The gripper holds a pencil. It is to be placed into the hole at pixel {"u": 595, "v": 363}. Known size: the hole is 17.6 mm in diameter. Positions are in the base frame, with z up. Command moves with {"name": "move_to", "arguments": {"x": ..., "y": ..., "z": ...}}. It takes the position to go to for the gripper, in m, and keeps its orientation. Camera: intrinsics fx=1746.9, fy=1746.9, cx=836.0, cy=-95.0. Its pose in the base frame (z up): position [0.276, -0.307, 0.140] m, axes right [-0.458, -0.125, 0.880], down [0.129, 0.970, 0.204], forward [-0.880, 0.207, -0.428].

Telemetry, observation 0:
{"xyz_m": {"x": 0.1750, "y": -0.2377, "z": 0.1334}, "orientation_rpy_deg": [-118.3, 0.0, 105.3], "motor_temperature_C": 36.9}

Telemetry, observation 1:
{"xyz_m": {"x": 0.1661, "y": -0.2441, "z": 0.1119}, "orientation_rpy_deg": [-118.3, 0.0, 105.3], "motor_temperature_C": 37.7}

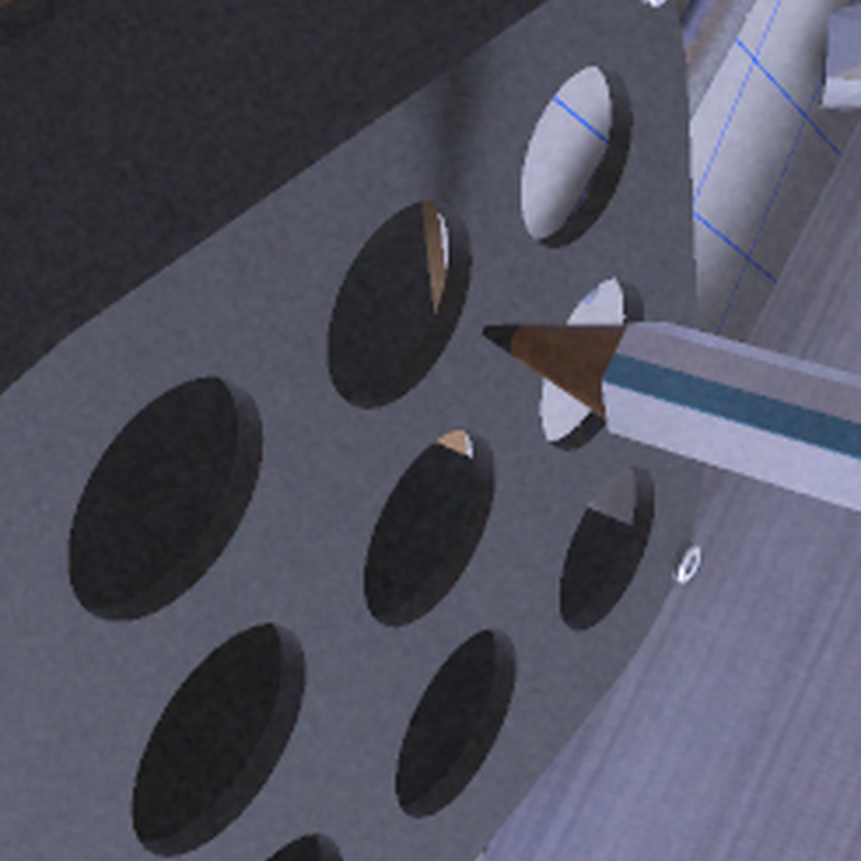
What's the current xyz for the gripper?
{"x": 0.1661, "y": -0.2441, "z": 0.1119}

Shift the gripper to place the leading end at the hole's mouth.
{"name": "move_to", "arguments": {"x": 0.1409, "y": -0.2295, "z": 0.1070}}

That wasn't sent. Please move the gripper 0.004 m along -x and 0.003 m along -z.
{"name": "move_to", "arguments": {"x": 0.1621, "y": -0.2441, "z": 0.1089}}
